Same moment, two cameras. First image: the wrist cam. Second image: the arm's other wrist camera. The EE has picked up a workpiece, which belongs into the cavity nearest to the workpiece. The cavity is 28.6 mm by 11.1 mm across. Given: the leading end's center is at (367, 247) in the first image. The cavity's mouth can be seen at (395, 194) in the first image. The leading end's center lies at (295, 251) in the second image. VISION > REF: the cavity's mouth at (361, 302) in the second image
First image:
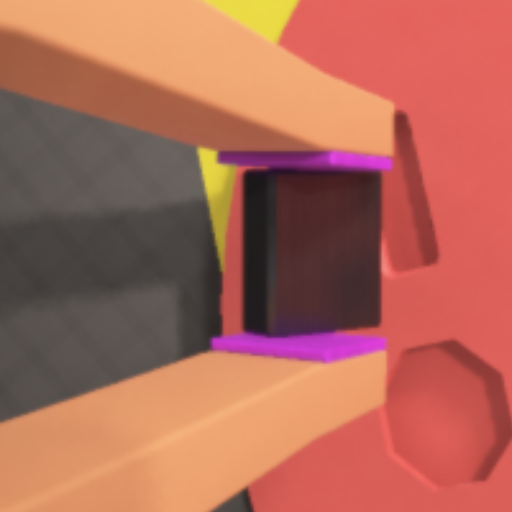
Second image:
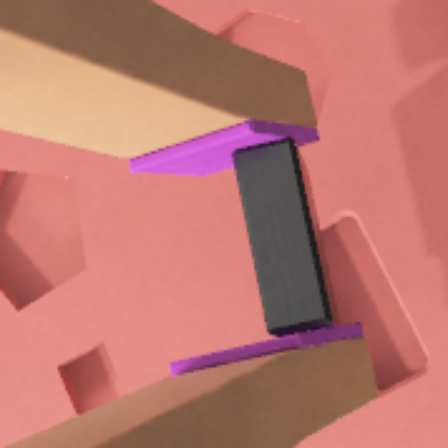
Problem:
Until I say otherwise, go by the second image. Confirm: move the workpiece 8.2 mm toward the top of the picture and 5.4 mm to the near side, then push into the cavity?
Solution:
Not yet. That move goes the wrong way. Tilt the workpiece's tail end 4.7 deg toward the bottom of the picture and 17.7 deg to the far side, pivoting on its leading end. Turn it 15.4 deg counterclockwise, as seen from its tail end. Move the workpiece 8.2 mm toward the bottom of the picture and 5.4 mm to the near side. Then slide it straight in.
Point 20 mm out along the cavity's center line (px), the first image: (336, 194)
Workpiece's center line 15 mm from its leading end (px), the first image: (298, 251)
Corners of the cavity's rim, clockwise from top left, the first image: (354, 128), (403, 111), (437, 263), (386, 276)
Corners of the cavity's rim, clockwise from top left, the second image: (296, 242), (350, 210), (430, 365), (372, 396)
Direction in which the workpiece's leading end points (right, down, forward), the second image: [0.11, 0.17, 0.98]
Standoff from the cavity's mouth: 15.2 mm
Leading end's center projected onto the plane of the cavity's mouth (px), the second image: (330, 253)
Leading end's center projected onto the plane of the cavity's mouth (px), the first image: (410, 244)

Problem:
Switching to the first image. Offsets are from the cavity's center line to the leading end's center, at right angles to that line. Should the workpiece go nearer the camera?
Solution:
No
